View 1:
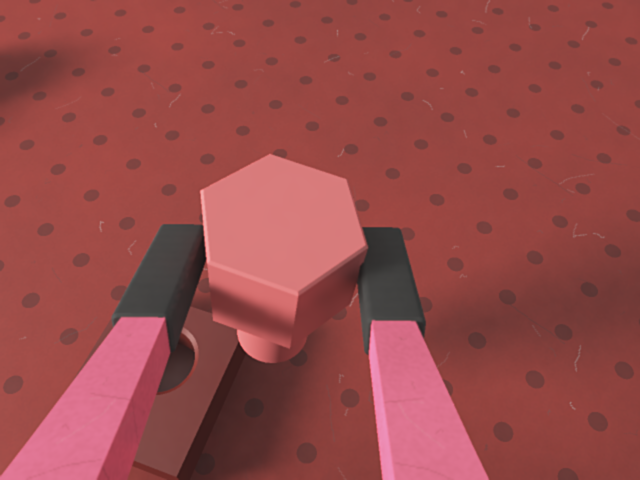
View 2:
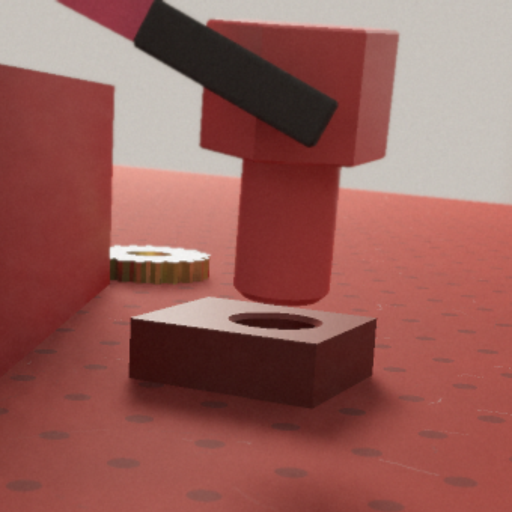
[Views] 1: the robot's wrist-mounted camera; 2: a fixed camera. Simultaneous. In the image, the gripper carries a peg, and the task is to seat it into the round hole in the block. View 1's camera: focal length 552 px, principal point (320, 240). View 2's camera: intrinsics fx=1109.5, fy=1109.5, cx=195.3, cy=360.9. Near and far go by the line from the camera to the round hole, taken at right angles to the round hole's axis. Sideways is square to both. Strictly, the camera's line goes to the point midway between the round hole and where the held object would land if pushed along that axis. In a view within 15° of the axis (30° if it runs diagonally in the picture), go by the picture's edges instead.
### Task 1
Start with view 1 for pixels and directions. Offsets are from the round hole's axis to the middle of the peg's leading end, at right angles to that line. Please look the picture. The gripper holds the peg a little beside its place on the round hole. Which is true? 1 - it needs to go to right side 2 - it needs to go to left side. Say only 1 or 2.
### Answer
2
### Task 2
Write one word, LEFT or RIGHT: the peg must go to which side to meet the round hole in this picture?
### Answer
LEFT
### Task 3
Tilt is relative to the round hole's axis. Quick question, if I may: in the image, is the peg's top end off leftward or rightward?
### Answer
It is off 6° rightward.
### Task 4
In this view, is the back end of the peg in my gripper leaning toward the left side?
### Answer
No
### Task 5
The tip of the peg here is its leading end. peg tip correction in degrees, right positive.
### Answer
6
